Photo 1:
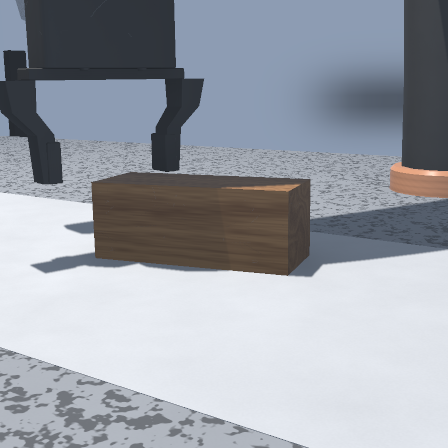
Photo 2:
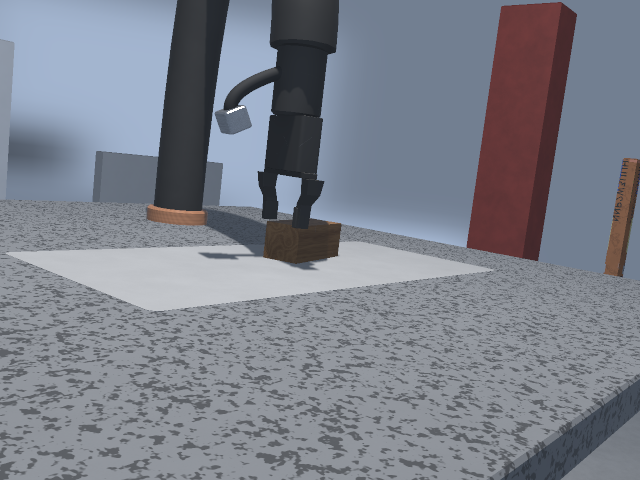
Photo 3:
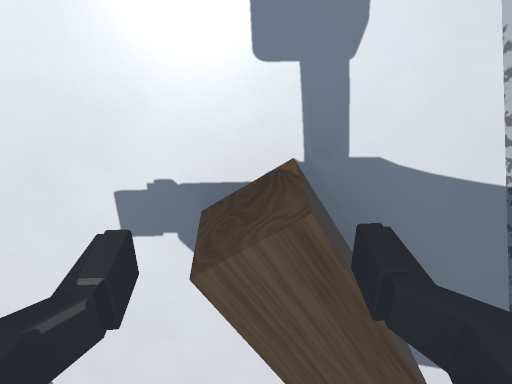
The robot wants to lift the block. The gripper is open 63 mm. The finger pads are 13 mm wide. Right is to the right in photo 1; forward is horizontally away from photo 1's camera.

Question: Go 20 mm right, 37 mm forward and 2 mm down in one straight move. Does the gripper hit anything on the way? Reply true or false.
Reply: false
